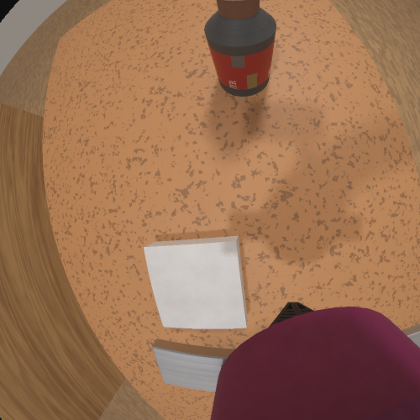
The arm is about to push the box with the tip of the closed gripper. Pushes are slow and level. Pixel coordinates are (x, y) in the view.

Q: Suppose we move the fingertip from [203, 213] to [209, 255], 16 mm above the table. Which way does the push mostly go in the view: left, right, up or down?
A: down

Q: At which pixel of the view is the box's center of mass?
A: [197, 285]

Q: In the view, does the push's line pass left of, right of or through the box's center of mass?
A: Right of it

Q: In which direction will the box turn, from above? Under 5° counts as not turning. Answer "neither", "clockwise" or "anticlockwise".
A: clockwise
